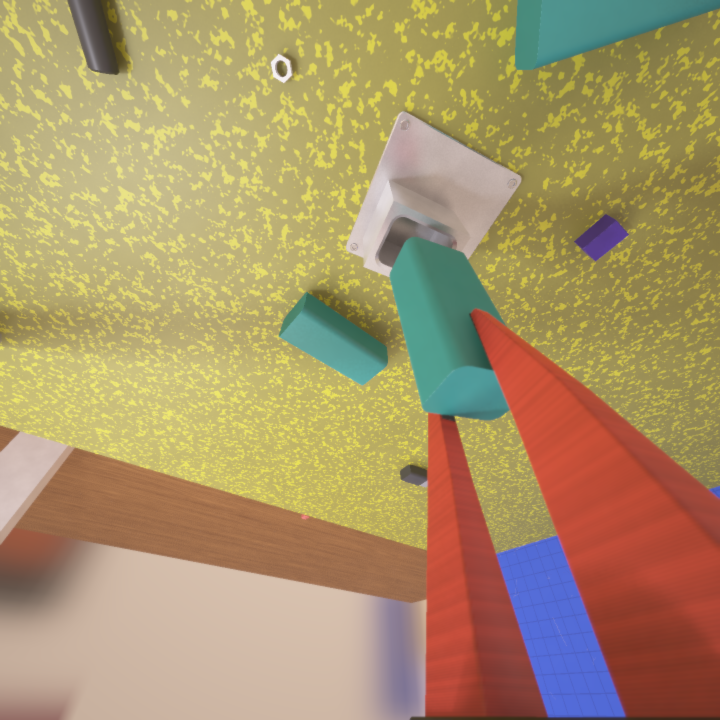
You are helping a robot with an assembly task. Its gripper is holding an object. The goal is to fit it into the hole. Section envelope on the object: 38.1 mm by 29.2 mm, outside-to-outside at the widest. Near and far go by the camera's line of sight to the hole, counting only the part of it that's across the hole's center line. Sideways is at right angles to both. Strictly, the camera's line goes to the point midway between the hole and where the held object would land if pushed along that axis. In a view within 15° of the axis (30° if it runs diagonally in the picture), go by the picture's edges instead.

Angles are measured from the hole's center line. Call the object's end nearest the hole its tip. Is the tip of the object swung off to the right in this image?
No.
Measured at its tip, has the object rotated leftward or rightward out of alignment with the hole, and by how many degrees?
Leftward, 2°
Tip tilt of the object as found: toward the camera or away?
As found, the tip is tilted 7° toward the camera.
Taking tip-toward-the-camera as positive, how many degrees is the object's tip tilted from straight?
7 degrees
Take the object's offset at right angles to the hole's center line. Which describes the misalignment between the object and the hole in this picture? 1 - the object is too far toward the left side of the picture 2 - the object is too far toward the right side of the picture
2
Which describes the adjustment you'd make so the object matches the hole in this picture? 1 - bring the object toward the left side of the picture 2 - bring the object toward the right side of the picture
1
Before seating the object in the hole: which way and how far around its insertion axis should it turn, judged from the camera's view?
clockwise 3°
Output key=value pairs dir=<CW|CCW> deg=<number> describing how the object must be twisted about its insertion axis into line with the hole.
dir=CW deg=3
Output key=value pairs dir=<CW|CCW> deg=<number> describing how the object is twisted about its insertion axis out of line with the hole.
dir=CCW deg=3
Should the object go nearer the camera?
Yes
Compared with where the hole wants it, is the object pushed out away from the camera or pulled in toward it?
Pushed out
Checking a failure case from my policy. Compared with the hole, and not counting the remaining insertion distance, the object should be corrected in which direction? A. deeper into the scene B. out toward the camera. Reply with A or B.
B
